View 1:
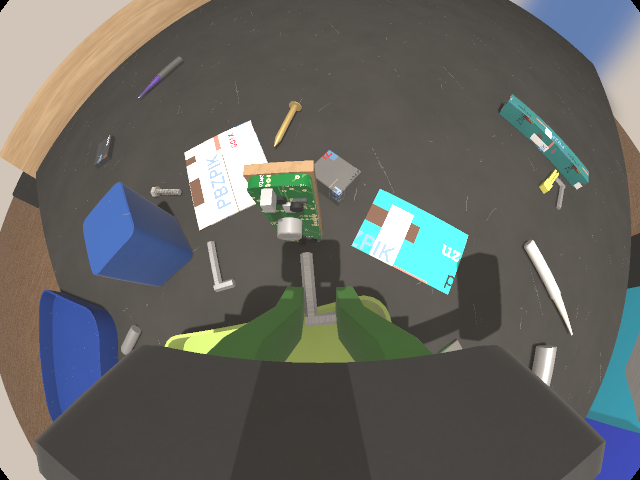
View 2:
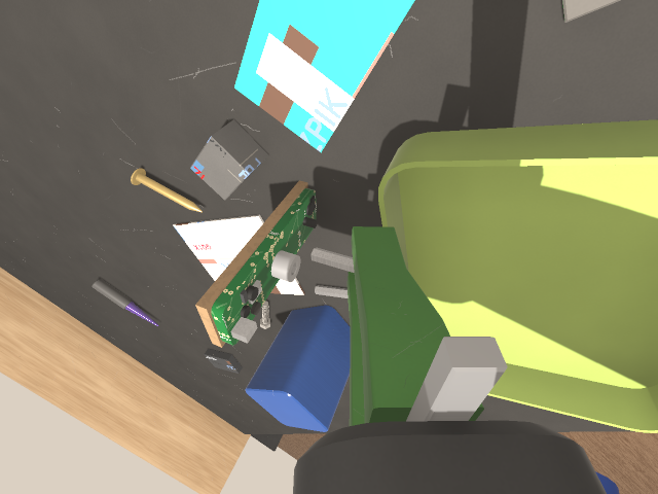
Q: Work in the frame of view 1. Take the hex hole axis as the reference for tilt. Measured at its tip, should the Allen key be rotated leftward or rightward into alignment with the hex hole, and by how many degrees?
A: Rightward, 5°

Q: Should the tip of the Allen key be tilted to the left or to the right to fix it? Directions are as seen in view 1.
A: The tip should be tilted to the right.

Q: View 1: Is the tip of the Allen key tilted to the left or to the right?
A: The tip is tilted to the left.

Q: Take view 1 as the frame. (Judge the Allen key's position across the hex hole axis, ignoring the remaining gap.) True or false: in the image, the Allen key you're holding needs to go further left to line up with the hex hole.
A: True

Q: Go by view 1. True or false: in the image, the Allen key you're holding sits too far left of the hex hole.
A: False

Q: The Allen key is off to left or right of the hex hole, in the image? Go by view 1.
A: Right

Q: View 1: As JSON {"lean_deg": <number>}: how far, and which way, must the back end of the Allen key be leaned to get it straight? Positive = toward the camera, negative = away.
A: {"lean_deg": -4}

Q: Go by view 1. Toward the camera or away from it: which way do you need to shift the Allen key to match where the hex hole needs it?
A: Toward

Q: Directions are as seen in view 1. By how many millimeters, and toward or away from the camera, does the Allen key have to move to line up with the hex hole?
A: 4.4 mm toward the camera.
